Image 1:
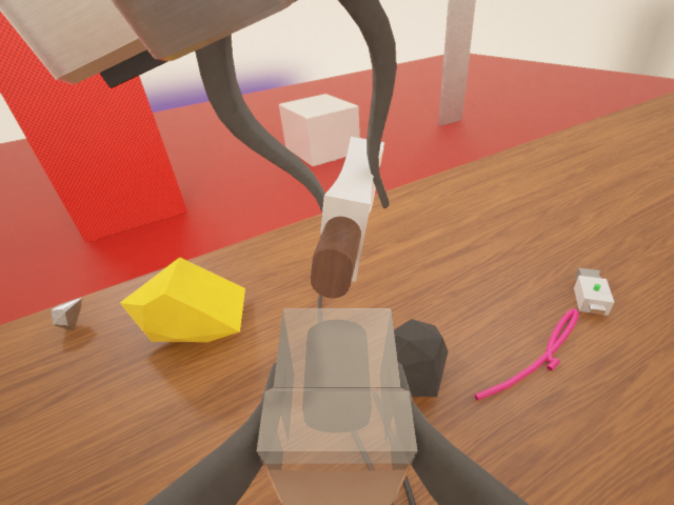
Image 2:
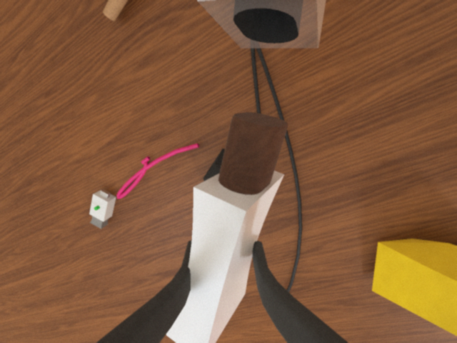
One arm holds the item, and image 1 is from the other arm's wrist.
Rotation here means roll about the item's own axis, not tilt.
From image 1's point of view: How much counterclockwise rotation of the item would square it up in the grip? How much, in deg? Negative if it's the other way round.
+28

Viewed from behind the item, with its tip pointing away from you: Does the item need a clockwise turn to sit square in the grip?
yes

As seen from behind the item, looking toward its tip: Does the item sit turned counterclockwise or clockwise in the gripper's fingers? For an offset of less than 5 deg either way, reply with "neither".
counterclockwise

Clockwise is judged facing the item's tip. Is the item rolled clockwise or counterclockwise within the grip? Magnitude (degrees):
28 deg clockwise
